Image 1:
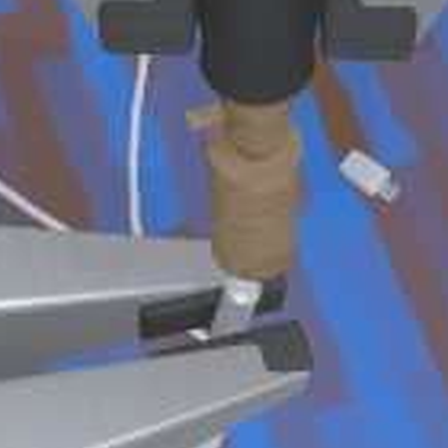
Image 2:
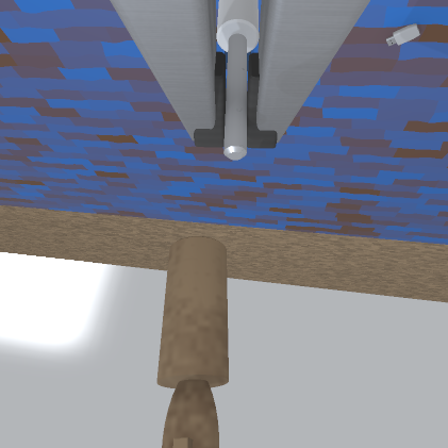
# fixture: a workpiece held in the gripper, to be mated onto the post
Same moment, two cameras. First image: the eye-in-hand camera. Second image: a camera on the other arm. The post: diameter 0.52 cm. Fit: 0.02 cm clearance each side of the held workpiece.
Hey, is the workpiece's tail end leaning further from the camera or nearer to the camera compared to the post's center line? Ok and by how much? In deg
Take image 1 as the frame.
Nearer, 3°
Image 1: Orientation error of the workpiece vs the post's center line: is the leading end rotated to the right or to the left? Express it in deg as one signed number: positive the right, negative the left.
9
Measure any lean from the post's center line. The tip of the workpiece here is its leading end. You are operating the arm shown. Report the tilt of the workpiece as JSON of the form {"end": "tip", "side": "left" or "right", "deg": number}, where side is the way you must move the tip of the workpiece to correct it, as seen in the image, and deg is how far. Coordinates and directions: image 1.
{"end": "tip", "side": "left", "deg": 9}
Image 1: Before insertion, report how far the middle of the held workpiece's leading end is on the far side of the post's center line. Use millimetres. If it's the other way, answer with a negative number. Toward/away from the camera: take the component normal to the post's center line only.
-8.0
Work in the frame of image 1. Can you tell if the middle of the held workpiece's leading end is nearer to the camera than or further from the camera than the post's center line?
Nearer
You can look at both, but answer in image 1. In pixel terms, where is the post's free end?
[244, 285]
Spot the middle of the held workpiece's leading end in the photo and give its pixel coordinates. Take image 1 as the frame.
[253, 245]
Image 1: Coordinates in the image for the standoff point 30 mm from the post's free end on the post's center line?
[288, 169]
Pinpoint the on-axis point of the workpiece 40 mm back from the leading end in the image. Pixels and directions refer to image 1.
[258, 23]
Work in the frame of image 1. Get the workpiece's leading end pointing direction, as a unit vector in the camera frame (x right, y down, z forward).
[-0.04, 0.57, 0.82]
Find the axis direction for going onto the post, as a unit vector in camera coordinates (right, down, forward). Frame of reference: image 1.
[-0.21, 0.56, 0.80]
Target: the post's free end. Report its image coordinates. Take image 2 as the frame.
[235, 156]
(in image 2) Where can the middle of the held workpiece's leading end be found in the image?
[198, 249]
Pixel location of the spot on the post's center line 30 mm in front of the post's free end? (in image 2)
[232, 292]
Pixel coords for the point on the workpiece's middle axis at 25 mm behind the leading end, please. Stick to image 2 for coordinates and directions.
[191, 416]
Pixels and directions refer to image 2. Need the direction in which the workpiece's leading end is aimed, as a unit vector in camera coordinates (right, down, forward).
[-0.04, -0.77, 0.64]
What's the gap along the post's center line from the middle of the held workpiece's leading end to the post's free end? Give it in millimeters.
23.8 mm
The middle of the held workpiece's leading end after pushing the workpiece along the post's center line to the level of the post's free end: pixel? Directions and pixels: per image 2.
[206, 142]
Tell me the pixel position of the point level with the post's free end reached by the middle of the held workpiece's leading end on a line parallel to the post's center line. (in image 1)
[222, 330]
